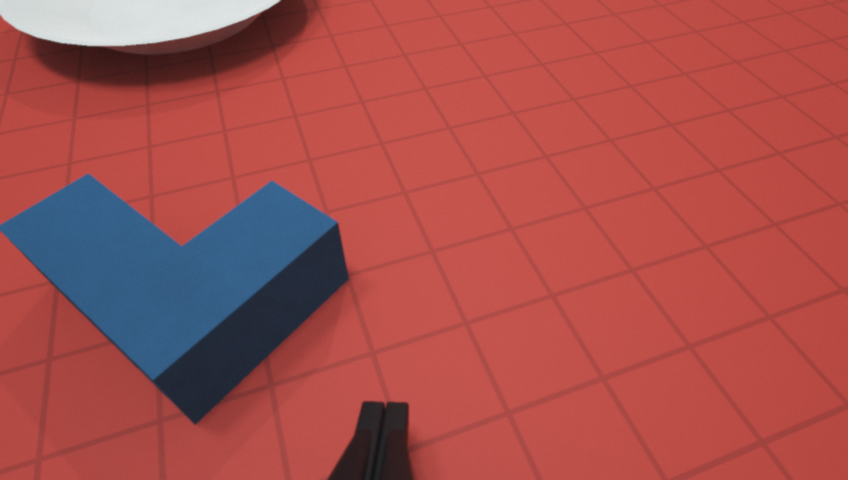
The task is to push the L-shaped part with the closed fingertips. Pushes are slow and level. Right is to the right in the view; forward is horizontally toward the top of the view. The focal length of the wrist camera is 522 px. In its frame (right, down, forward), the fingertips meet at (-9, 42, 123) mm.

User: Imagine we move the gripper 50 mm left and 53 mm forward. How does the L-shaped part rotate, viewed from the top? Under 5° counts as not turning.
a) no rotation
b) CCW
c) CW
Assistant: b

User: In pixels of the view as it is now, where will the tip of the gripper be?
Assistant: (226, 242)
